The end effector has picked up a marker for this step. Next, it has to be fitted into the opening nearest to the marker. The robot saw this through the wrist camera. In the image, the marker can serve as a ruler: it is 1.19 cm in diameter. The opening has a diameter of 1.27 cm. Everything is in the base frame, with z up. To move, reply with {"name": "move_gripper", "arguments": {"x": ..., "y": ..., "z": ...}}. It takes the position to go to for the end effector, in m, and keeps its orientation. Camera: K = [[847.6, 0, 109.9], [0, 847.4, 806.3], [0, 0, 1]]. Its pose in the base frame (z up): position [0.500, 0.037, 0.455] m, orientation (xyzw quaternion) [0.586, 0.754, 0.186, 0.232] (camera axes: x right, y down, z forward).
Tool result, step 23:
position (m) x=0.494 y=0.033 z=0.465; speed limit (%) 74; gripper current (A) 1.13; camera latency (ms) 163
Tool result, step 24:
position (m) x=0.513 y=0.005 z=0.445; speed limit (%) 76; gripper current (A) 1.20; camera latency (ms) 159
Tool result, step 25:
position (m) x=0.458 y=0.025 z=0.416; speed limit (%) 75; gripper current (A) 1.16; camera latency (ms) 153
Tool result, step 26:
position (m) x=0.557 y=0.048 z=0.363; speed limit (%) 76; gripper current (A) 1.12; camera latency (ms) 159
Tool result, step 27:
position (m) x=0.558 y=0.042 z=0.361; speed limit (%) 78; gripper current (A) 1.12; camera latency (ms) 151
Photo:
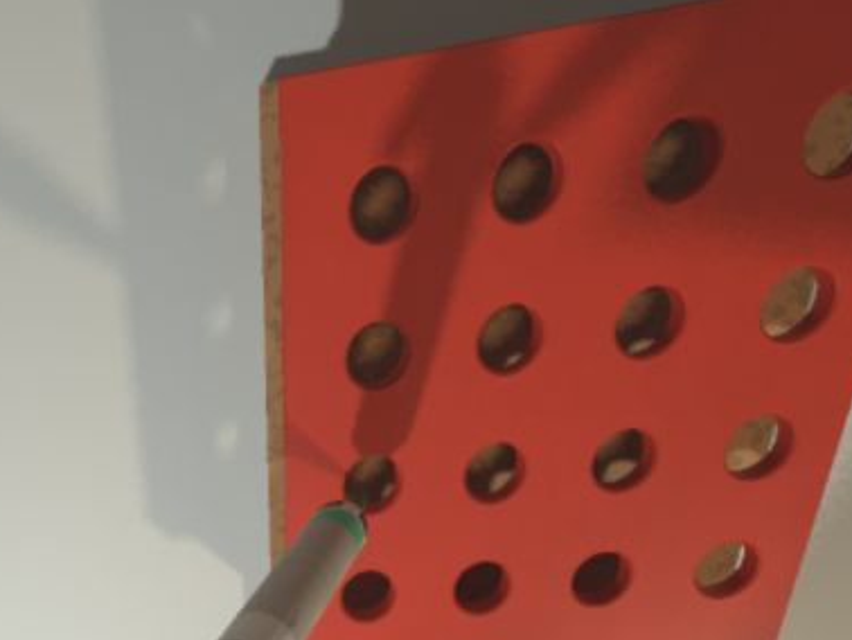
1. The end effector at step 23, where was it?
x=0.494 y=0.033 z=0.465
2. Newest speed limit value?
78%
